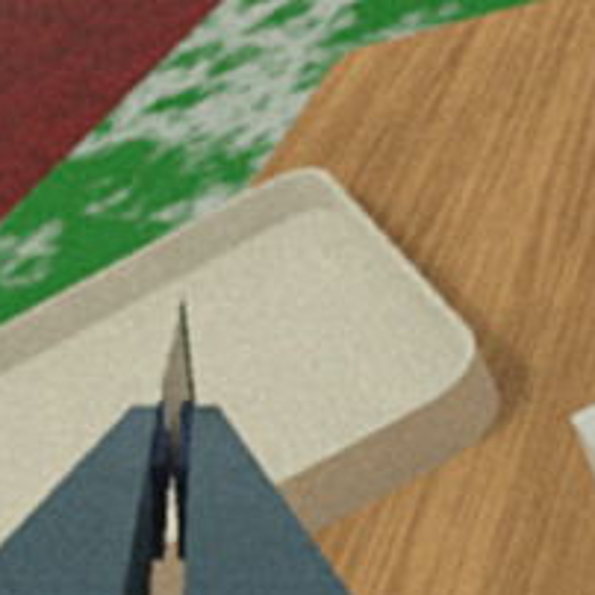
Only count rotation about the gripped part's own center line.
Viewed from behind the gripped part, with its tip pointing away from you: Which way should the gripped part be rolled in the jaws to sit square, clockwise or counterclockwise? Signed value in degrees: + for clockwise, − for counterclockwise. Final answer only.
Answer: 6

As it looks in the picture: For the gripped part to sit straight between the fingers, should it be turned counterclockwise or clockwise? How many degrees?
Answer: clockwise, 6°

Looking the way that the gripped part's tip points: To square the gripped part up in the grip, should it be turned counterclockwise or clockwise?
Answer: clockwise
